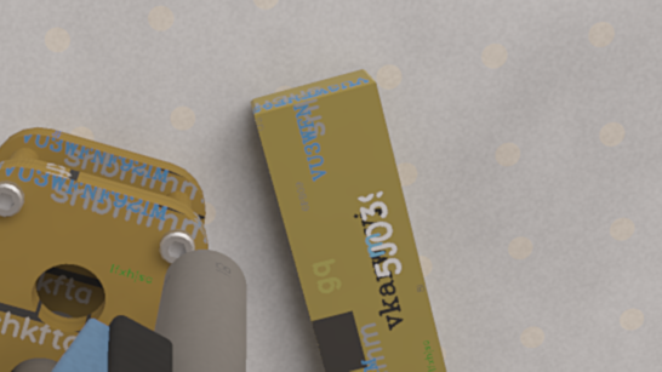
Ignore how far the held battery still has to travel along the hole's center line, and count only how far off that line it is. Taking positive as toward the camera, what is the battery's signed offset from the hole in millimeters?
+15 mm

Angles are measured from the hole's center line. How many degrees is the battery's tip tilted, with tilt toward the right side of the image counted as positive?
4°

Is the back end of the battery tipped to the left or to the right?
left

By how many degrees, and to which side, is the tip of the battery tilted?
4° to the right

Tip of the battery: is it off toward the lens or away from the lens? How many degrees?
Toward the lens, 2°

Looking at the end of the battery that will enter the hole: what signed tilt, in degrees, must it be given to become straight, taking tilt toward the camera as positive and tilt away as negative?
-2°

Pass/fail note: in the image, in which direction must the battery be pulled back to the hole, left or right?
Left

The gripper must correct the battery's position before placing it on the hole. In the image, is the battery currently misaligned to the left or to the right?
To the right
